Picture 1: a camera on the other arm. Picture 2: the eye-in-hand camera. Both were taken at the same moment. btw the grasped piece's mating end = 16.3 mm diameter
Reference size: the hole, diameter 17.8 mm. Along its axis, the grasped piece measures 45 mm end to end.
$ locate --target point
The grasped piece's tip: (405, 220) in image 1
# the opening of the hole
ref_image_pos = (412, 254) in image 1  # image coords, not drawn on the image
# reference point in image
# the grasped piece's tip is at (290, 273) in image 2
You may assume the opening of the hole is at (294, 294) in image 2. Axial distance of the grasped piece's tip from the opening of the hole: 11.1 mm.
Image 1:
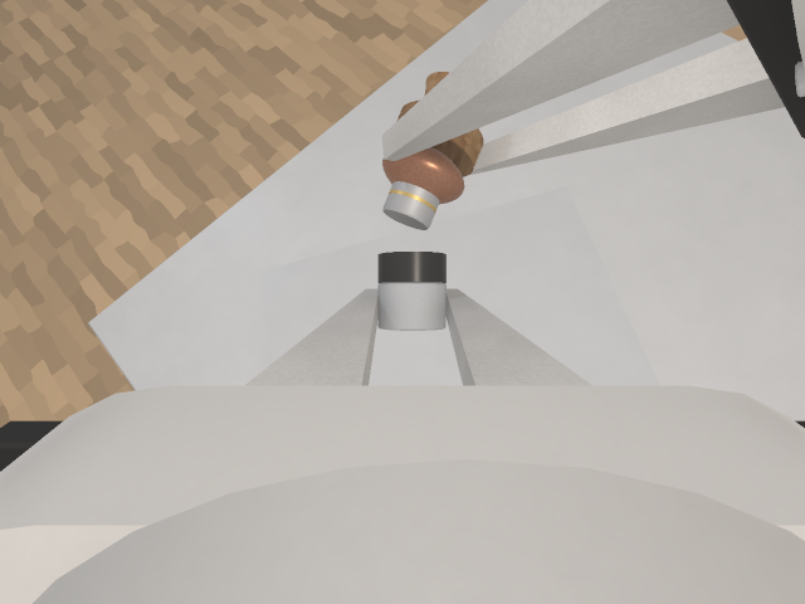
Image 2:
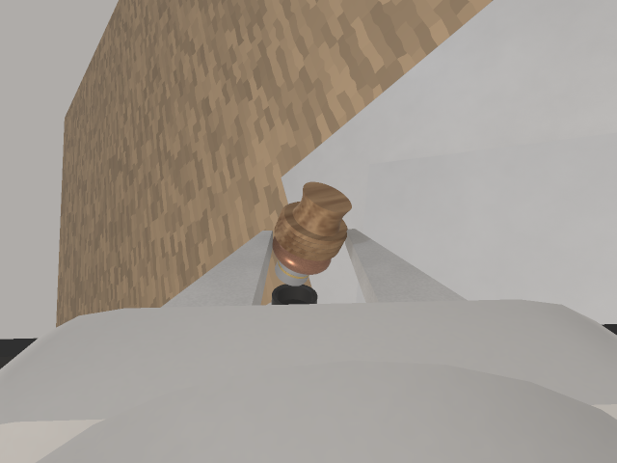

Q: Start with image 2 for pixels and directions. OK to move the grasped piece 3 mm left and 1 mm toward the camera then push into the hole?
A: Not yet. That move goes the wrong way. Swing the grasped piece's back end 17.4° left and 13.6° away from the camera, pivoting on its tip. Shift the grasped piece 3 mm right and 1 mm toward the camera. Then push it straight in.

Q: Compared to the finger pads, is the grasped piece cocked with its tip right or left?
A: Left
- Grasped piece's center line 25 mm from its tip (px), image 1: (433, 149)
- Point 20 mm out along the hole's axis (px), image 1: (412, 193)
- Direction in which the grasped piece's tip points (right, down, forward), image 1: [-0.37, 0.93, -0.02]
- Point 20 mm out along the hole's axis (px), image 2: (296, 257)
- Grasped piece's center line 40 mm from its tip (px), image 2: (323, 206)
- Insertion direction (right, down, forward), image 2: [-0.07, 0.93, 0.36]
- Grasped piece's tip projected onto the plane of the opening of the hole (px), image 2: (289, 293)
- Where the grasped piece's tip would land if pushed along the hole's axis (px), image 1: (405, 254)

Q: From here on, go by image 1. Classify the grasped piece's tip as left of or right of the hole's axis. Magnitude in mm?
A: Left, 2 mm

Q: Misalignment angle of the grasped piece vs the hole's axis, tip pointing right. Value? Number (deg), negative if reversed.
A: -21.8

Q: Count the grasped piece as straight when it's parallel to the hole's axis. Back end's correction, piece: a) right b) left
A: b
